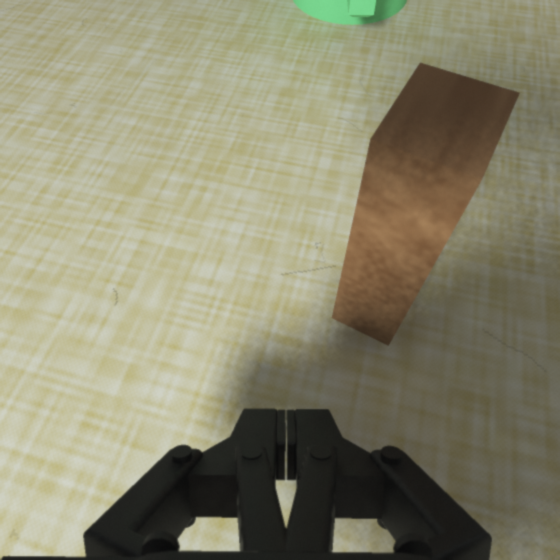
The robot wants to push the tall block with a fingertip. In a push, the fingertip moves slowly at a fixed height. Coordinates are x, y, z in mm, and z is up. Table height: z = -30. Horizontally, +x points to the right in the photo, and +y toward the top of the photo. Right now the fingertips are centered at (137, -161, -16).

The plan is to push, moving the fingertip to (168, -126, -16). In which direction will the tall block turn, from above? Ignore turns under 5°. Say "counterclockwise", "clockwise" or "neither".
counterclockwise

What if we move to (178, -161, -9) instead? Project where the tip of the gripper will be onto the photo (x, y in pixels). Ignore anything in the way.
(448, 420)
